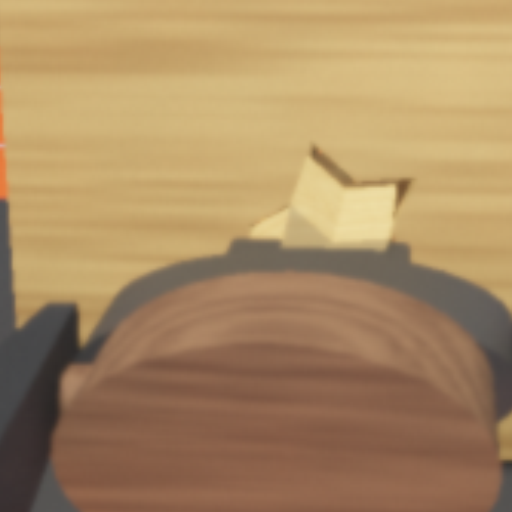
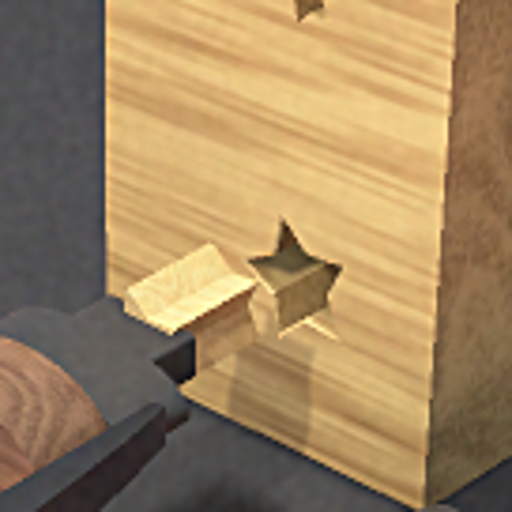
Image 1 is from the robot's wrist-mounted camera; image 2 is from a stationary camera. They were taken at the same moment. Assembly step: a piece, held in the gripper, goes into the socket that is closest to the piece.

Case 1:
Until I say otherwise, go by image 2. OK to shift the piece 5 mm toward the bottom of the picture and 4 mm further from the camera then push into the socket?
No. Swing the piece's rear end 2° nearer to the camera, pivoting on its tip. Then make that move, and slide it straight in.
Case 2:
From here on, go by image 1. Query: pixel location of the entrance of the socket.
(340, 229)
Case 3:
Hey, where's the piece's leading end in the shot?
(332, 226)
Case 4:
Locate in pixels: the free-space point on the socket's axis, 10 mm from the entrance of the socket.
(336, 247)
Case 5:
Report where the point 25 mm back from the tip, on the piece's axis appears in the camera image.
(316, 288)
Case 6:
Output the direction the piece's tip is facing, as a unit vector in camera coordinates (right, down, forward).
[0.10, -0.34, 0.94]
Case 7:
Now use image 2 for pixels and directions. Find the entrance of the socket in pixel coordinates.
(296, 284)
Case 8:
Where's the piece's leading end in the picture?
(226, 293)
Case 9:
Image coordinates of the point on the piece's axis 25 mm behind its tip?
(136, 344)
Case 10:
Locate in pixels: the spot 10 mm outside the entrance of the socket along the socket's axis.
(263, 302)
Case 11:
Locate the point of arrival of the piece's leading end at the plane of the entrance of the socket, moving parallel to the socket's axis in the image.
(297, 255)
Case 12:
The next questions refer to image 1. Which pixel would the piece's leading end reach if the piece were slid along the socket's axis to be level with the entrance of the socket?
(340, 188)
